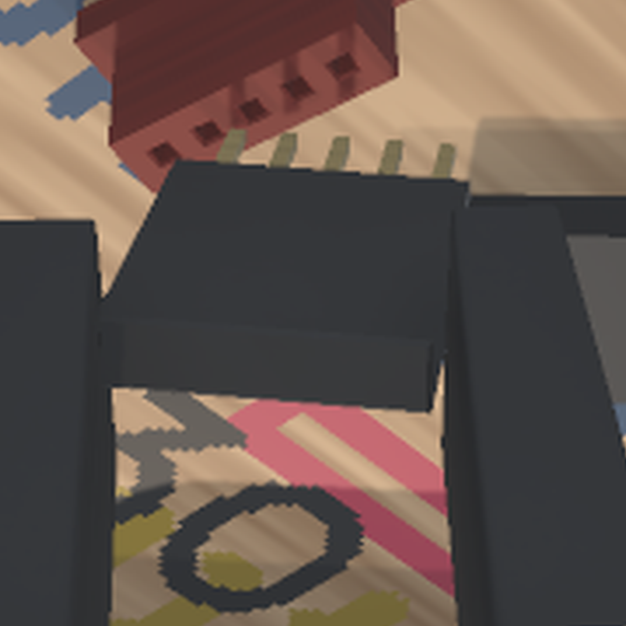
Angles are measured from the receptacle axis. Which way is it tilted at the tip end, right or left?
right
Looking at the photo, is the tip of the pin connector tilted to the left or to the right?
To the right.
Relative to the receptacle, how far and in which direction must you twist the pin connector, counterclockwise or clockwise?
Twist it 32° counterclockwise.
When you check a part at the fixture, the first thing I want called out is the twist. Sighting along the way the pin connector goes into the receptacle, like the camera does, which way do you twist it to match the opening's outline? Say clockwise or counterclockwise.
counterclockwise
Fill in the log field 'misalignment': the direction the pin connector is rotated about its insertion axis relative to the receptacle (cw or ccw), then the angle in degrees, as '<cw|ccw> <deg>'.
cw 32
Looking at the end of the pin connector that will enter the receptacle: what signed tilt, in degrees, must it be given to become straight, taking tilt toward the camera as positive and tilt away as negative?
19°
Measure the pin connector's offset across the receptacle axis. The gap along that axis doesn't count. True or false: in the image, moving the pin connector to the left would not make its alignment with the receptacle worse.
True
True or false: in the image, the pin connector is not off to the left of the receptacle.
True
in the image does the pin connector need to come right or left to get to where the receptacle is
left
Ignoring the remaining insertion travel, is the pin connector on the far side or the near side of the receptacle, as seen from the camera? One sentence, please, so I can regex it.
It is on the far side.
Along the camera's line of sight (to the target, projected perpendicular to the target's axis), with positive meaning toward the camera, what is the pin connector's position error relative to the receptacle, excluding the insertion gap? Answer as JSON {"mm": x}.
{"mm": -1.6}
